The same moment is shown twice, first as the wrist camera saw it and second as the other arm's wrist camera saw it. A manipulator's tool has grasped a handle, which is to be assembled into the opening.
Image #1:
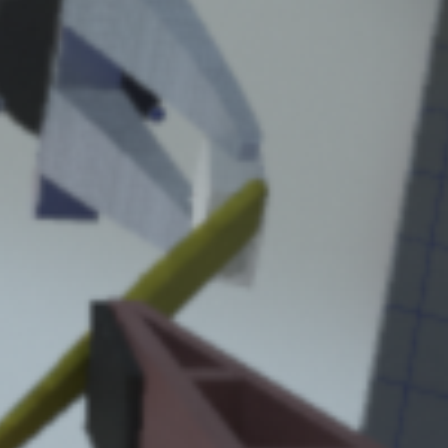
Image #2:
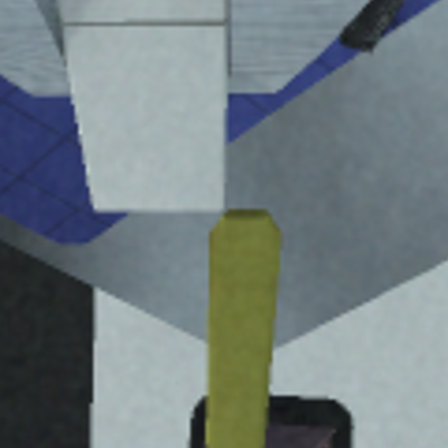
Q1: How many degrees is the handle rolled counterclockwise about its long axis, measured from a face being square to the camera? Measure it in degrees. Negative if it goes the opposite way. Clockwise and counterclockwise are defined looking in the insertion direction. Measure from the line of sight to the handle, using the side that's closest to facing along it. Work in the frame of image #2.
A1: -5

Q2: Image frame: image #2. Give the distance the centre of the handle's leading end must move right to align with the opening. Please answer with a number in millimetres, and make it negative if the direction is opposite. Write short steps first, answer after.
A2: Leading end at (246, 213), opening at (159, 178)
Gap along the axis ≈ 12.0 mm
Pushed straight in, it lands at (249, 167)
Its miss has a component of 90.5 px right
Scale that way ≈ 7.23 px/mm
Offset = 90.5 / 7.23 = 12.5 mm
Answer: -12.5

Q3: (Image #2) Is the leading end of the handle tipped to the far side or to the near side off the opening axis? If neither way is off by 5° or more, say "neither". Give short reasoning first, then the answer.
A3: Leading end at (246, 213)
50 mm back along its center line: (236, 429)
If it were straight, that would be at (238, 351)
The difference has a component of 84.0 px to the near side
At about 4.86 px/mm, that's 84.0 / 4.86 = 17.3 mm
Its tail end leans asin(17.3 / 50) = 20° that way, so its leading end points to the far side
Answer: far side

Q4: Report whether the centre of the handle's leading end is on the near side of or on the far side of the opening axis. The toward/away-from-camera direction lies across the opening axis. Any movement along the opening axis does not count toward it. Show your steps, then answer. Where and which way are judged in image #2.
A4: Image #2: leading end at (246, 213), opening at (159, 178)
Image #1: leading end at (259, 201), opening at (231, 239)
Let g be the gap along the axis, d the offset away from image #2's camera, and s the offset to the right in image #2
s ≈ 12.5 mm
In image #2 it looks 6.2 mm out along the axis: 0.57 g - 0.82 d + 0.07 s = 6.2
In image #1 it looks 5.3 mm across the axis (right is positive): 0.96 d + 0.28 s = 5.3
Solving: g = 12.0 mm, d = 1.9 mm
Answer: far side

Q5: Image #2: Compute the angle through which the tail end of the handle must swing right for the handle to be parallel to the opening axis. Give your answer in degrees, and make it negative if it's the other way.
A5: 1
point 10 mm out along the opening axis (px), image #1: (233, 260)
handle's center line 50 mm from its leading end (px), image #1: (154, 299)
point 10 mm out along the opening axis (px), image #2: (162, 217)
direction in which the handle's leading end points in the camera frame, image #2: [0.02, -0.74, -0.67]
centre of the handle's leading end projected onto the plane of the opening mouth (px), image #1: (255, 178)
